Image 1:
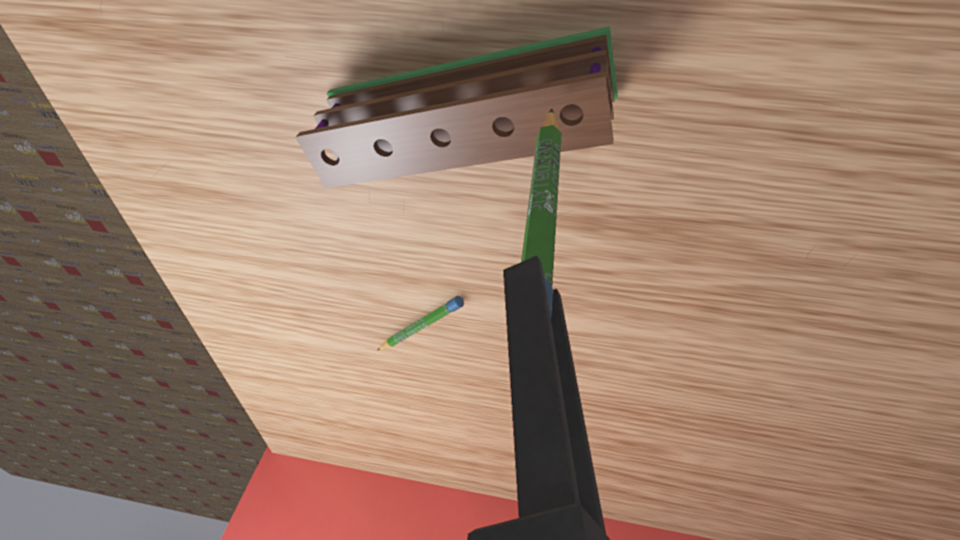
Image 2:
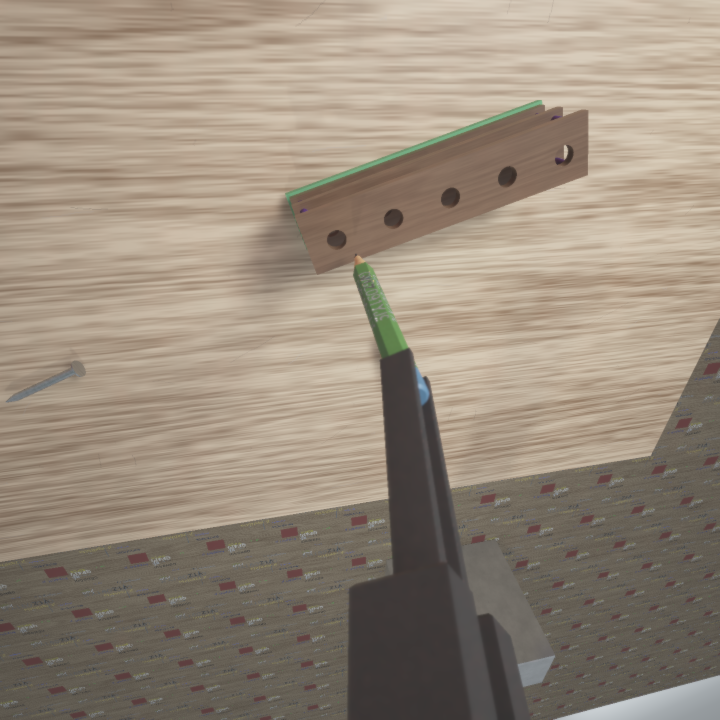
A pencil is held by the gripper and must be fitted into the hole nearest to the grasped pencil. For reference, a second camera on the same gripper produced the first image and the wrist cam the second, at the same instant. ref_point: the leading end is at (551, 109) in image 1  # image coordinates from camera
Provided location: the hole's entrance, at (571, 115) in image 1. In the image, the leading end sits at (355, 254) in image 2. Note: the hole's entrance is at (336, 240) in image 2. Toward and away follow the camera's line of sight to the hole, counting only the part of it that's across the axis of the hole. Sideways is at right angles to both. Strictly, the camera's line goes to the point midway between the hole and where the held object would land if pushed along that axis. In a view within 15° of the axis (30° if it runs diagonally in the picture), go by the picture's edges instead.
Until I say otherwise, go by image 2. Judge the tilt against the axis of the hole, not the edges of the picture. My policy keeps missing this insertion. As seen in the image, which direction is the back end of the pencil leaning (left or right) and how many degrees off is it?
Left, 3 degrees
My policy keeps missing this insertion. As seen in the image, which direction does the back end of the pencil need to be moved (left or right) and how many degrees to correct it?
Right, 3 degrees
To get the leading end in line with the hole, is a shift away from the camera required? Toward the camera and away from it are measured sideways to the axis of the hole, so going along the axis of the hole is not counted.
No
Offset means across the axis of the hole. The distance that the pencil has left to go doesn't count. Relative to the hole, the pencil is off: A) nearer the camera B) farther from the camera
B
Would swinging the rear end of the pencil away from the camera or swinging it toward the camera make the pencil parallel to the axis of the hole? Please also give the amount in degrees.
0°
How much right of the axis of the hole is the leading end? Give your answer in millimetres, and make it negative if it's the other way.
6
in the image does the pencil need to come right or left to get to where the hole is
left
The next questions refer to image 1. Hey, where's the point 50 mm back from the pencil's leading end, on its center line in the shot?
(546, 168)
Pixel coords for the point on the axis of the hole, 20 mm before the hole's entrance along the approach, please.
(568, 136)
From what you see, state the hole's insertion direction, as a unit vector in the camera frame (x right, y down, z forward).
[0.19, -0.70, 0.69]
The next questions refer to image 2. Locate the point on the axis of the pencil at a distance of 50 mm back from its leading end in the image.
(371, 293)
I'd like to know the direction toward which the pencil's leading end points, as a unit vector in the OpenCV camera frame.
[-0.15, -0.56, 0.81]
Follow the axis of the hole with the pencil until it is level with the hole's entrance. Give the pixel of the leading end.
(353, 249)
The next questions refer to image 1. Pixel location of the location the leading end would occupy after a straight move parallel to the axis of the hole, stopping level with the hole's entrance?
(553, 101)
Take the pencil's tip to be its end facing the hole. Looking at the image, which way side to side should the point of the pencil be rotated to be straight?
Right
